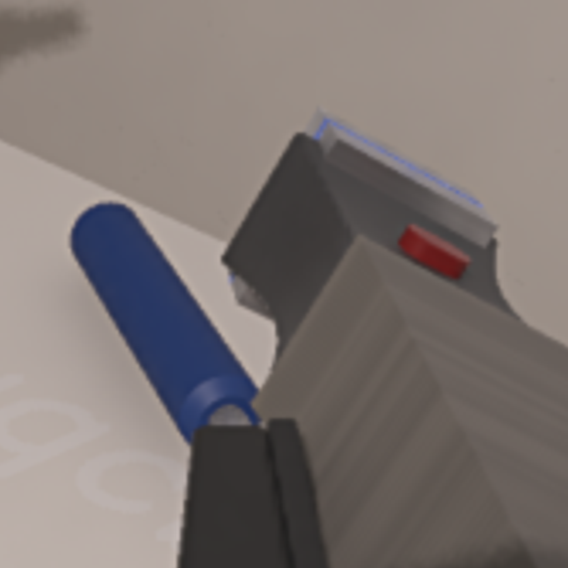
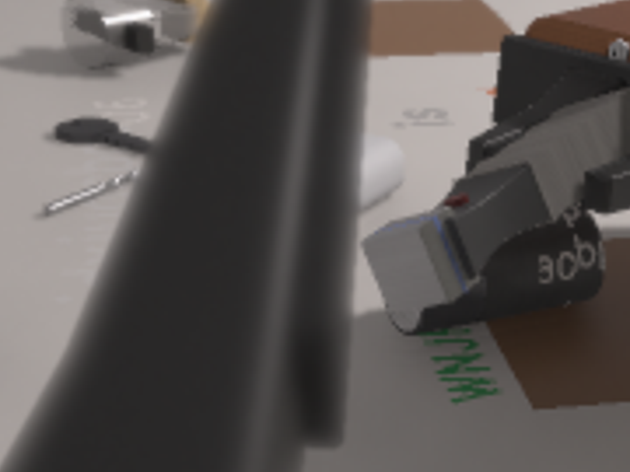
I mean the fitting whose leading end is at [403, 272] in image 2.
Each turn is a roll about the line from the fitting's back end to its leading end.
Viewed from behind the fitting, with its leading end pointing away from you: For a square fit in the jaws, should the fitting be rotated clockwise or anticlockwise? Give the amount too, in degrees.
Anticlockwise, 28°

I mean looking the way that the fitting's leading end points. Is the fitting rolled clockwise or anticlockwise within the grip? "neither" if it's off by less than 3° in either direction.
Clockwise

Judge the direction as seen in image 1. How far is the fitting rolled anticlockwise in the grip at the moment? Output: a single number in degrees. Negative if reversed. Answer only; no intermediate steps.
-28
